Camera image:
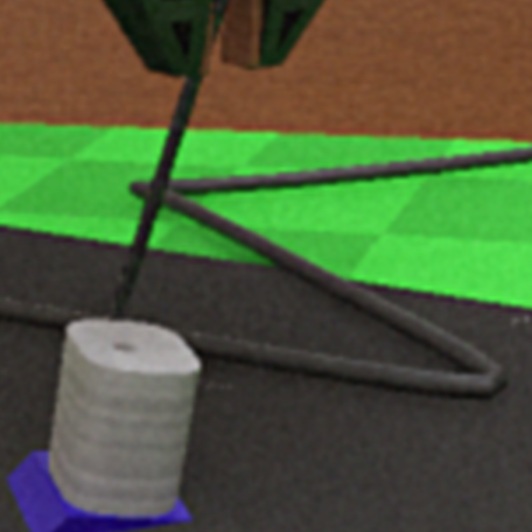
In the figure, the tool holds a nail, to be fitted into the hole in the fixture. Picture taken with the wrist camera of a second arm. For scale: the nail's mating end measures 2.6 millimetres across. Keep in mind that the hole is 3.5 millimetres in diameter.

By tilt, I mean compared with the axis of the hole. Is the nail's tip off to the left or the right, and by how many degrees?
The left, 9°

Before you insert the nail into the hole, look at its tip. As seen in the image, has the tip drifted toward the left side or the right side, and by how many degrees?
The left side, 9 degrees

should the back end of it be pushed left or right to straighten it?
left

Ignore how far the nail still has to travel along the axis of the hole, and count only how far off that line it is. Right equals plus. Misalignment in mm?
-2.1 mm

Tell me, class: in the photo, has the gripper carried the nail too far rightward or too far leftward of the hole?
It has carried it too far leftward.
